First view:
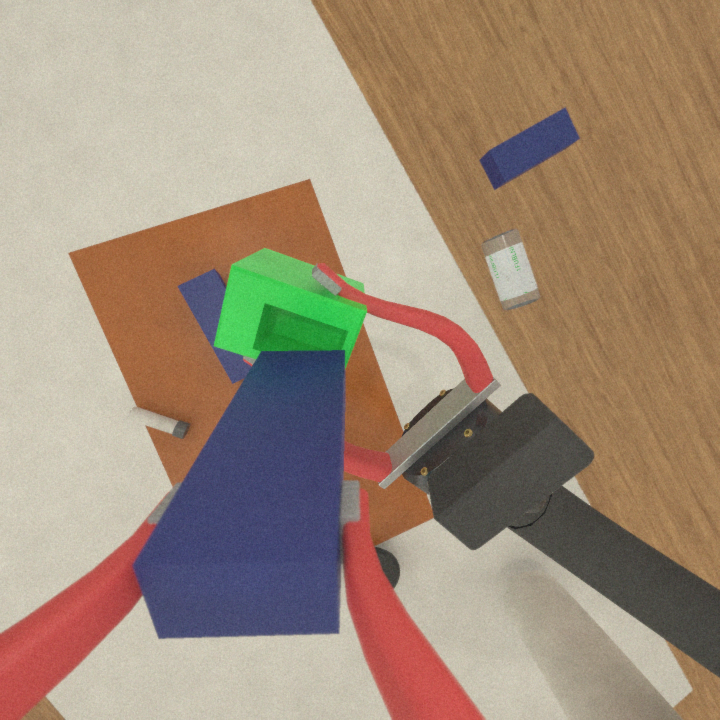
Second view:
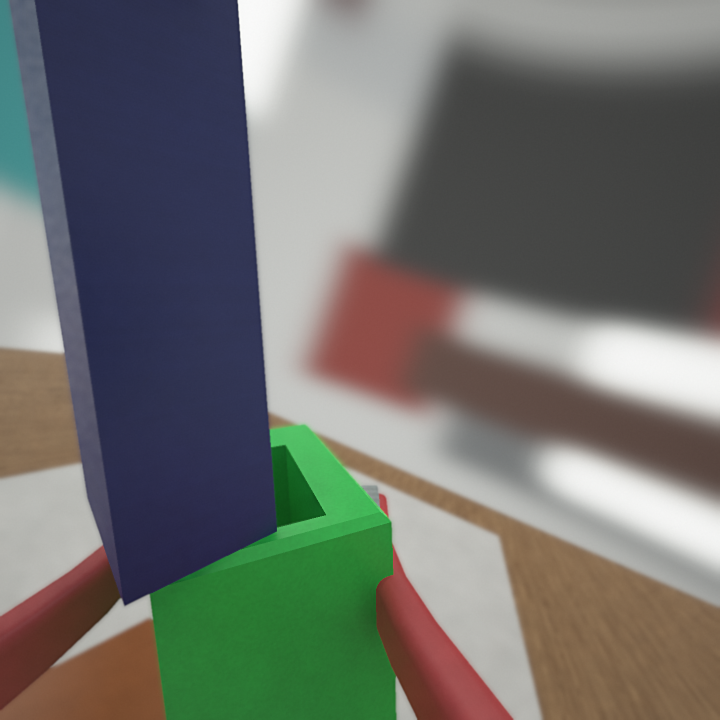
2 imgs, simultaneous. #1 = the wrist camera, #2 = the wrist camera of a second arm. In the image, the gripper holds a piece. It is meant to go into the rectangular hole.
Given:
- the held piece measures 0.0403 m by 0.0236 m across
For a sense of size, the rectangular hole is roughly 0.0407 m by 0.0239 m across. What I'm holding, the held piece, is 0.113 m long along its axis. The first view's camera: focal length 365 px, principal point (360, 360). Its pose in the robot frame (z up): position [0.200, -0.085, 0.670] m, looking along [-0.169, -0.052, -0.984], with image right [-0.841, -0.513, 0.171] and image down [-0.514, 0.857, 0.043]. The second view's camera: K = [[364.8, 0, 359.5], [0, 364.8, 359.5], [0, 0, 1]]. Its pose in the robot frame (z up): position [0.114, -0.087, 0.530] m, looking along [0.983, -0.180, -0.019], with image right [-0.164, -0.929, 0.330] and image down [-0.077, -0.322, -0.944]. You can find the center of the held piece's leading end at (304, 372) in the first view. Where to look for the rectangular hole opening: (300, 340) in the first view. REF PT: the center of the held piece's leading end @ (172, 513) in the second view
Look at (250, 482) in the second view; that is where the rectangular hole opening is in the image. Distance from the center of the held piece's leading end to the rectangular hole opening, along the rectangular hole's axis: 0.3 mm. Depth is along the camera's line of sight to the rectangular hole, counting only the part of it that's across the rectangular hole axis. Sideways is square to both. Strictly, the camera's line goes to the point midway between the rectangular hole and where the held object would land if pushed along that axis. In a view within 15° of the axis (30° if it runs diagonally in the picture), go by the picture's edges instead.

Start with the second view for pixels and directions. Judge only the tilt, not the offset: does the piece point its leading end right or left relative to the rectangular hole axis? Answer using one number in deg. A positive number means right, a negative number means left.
0.0
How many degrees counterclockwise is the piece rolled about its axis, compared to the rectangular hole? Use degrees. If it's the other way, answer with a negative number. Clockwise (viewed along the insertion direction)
20.0
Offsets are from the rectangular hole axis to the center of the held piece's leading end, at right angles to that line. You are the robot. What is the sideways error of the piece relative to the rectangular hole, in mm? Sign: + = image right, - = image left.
-15.8 mm
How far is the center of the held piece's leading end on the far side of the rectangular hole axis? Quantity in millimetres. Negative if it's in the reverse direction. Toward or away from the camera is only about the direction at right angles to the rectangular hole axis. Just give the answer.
-6.4
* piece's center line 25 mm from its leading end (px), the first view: (297, 397)
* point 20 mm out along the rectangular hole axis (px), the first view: (293, 356)
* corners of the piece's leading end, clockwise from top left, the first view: (261, 351), (344, 350), (345, 393), (266, 394)
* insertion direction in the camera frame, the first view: [-0.02, -0.39, 0.92]
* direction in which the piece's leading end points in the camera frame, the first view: [-0.02, -0.40, 0.92]
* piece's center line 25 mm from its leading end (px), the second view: (158, 390)
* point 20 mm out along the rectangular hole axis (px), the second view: (243, 399)
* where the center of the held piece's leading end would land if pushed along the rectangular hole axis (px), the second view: (173, 514)
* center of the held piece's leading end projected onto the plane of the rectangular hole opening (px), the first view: (304, 372)
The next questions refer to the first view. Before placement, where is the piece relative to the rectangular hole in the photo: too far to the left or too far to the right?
It's too far to the right.
